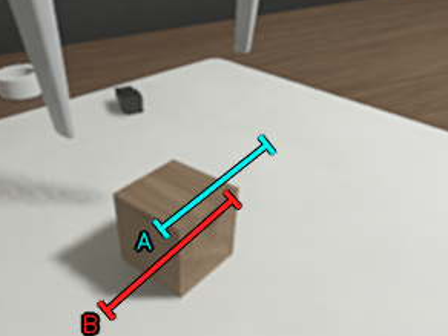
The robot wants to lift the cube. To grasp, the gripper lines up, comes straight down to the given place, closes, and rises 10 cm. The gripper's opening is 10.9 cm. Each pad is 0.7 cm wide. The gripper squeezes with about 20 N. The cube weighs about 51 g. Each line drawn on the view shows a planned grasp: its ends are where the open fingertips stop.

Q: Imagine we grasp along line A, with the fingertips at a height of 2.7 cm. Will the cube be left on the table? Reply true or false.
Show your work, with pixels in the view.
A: Open fingertips: (161, 228) and (266, 144)
Way in: a finger hits the cube at (152, 201).
Answer: true
